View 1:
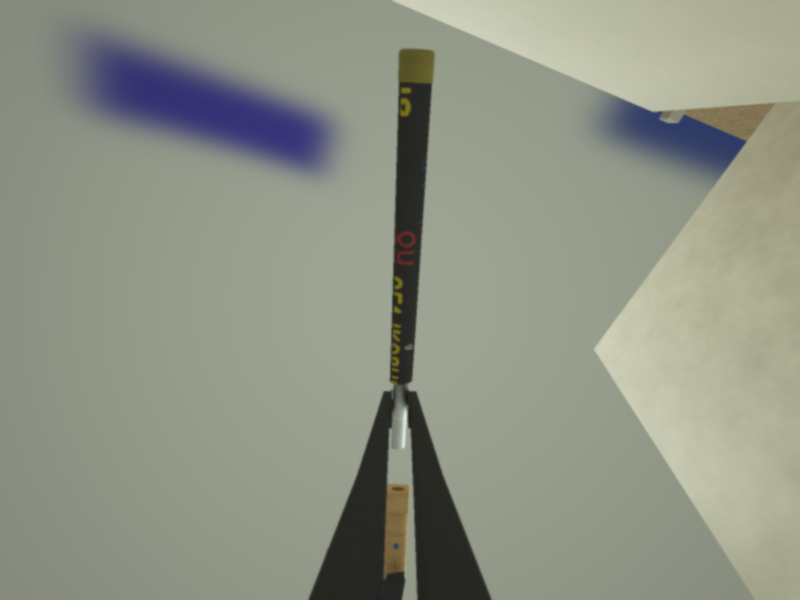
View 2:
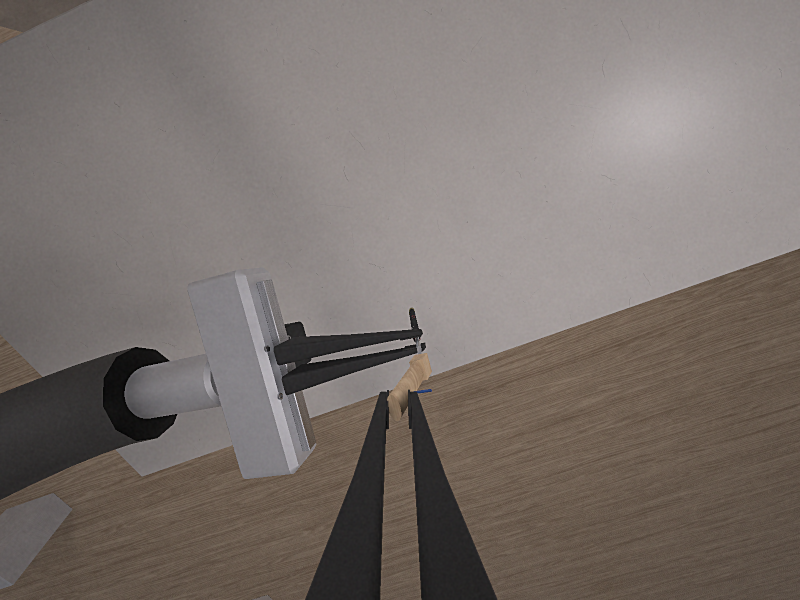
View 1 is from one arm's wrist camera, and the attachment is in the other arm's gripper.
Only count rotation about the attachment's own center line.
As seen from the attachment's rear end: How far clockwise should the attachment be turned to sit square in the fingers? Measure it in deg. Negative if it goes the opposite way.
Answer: 15
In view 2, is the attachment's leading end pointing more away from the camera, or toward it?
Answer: away
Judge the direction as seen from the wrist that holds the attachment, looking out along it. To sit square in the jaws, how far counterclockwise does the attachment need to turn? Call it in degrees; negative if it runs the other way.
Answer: -15
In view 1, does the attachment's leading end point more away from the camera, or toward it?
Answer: toward
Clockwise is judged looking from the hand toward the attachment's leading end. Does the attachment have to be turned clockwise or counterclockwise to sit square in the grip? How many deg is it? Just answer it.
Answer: clockwise, 15°
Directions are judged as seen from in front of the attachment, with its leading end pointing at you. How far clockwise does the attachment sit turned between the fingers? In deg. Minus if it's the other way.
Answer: 15
